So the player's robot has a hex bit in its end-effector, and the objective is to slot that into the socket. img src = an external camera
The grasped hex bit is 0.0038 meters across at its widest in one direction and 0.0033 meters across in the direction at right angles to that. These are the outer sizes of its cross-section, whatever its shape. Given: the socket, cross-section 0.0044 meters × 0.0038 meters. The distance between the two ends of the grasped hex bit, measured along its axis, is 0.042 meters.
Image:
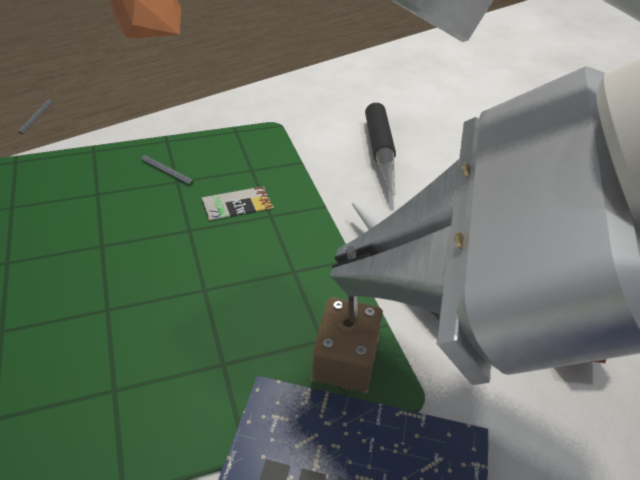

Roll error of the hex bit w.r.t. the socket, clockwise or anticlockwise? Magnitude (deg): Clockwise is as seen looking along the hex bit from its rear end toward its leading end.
Hard to tell from this view: somewhere between 19° clockwise and 12° anticlockwise. I'd look again from closer, or from another side.
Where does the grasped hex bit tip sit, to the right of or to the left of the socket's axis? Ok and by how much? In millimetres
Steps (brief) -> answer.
Leading end at (353, 319), socket at (348, 322)
Gap along the axis ≈ 1.3 mm
Pushed straight in, it lands at (352, 320)
Its miss has a component of 4.7 px to the right
Scale that way ≈ 2.41 px/mm
Offset = 4.7 / 2.41 = 2.0 mm
=> 2.0 mm right
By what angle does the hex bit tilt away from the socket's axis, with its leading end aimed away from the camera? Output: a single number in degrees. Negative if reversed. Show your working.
If it were straight, the hex bit would be seen about 36° from end-on
It's seen about 37° from end-on
Its rear end leans 37 - 36 = 1° further from the camera, so its leading end points nearer to the camera
=> -1
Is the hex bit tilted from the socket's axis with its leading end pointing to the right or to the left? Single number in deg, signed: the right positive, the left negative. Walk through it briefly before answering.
Leading end at (353, 319)
30 mm back along its center line: (351, 270)
If it were straight, that would be at (358, 273)
The difference has a component of 7.2 px to the left
At about 2.65 px/mm, that's 7.2 / 2.65 = 2.7 mm
Its rear end leans asin(2.7 / 30) = 5° that way, so its leading end points to the right
=> 5
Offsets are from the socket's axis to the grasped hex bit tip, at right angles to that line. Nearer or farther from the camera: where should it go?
nearer
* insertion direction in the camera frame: [-0.02, 0.68, 0.73]
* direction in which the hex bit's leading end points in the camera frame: [0.06, 0.71, 0.70]
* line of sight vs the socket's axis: 35°
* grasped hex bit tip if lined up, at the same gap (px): (348, 320)
